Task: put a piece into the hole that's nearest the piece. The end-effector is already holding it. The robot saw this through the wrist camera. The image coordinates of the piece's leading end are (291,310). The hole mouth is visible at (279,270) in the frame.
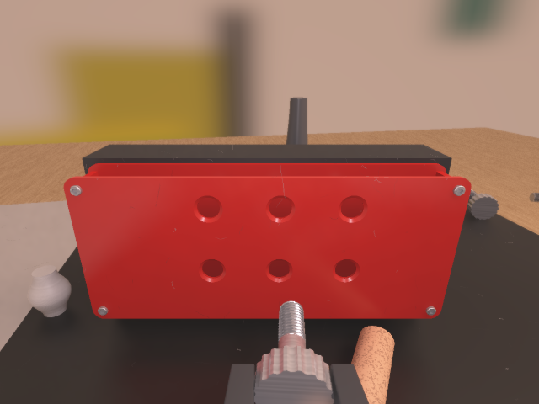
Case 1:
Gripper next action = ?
Tilt the piece's tail end 3.6° to the right, pivoting on its tip. Shift the piece 4 mm to the left and 1 mm nearer to the camera. Then guide it straight in.

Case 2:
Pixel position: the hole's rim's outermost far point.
(280,279)

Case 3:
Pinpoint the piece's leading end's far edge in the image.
(292,319)

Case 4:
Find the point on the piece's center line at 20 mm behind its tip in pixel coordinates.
(291,347)

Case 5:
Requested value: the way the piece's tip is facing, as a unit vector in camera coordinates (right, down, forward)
[0.06, -0.37, 0.93]

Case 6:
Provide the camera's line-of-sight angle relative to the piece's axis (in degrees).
39.2

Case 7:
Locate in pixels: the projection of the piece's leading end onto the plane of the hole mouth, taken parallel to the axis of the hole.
(286,272)
